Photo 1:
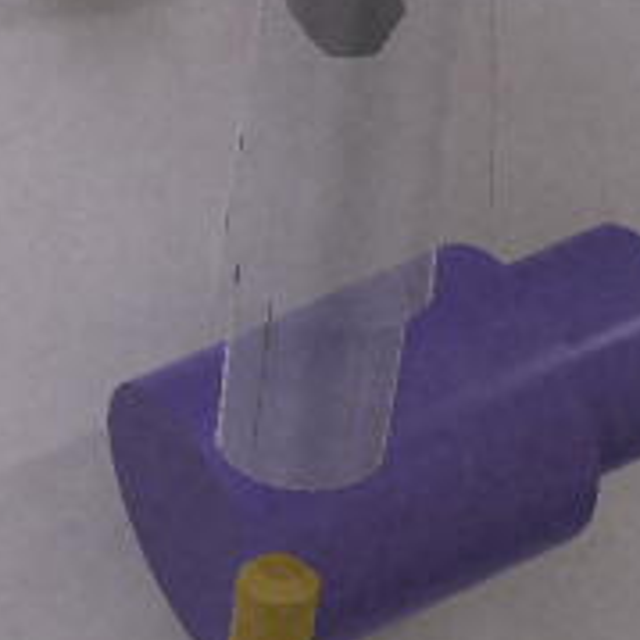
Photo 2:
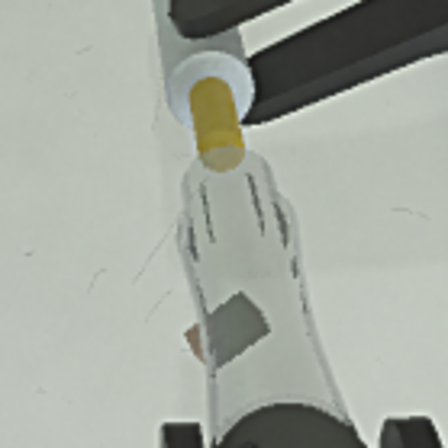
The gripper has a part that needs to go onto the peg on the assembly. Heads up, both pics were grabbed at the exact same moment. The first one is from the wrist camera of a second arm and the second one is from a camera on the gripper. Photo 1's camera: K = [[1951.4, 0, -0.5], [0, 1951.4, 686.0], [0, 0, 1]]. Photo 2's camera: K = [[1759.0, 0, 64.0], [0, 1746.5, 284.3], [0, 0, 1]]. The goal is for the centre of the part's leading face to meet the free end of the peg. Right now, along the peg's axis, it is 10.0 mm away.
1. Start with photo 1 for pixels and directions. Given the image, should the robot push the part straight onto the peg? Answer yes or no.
Yes. It's lined up and straight, so slide it straight on.
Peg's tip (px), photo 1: [280, 566]
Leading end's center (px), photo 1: [299, 448]
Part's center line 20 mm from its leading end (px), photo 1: [336, 179]
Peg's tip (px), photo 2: [222, 155]
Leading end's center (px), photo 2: [228, 188]
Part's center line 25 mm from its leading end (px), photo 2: [248, 287]
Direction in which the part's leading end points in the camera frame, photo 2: [-0.01, -0.49, 0.87]
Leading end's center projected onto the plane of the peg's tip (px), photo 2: [221, 154]
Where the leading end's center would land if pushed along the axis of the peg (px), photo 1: [282, 566]
